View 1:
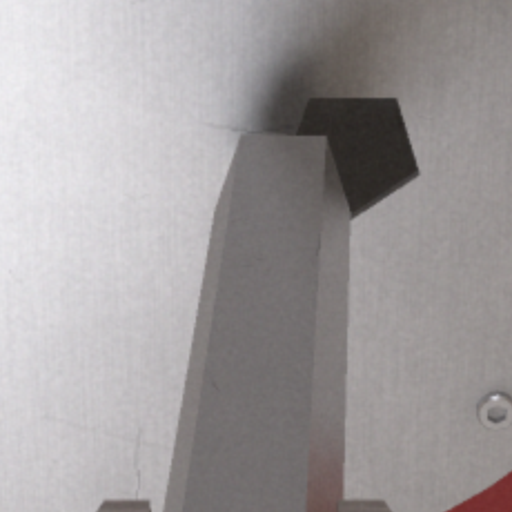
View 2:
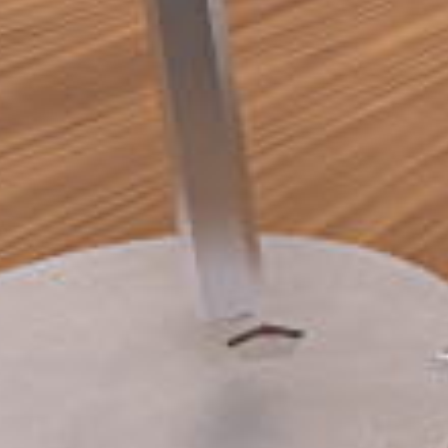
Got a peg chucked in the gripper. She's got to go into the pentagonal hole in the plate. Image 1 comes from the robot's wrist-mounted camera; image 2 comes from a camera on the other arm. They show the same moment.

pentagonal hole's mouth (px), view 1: [351, 153]
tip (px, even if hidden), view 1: [283, 187]
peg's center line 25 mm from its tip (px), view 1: [273, 282]
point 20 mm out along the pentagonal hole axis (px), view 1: [361, 229]
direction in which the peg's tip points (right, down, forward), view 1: [0.06, -0.46, 0.89]
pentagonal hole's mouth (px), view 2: [266, 342]
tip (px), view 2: [229, 308]
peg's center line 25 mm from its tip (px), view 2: [210, 178]
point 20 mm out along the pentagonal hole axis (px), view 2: [258, 240]
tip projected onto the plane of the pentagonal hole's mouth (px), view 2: [233, 357]
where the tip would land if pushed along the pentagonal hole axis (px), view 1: [281, 152]
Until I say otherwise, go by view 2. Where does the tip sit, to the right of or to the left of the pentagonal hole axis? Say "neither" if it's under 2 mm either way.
left
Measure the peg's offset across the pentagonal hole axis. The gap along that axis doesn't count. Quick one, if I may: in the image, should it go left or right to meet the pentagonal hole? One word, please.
right
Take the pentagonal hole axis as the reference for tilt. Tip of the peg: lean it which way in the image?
Left
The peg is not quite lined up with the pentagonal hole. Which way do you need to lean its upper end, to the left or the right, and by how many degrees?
To the right, 4°
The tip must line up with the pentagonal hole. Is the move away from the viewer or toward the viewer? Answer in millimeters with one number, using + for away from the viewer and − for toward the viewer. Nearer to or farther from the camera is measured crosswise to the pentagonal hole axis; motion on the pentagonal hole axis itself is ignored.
4.3
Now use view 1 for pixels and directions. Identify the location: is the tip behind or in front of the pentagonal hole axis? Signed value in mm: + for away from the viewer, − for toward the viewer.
-1.0
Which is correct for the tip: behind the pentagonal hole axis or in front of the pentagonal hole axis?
in front
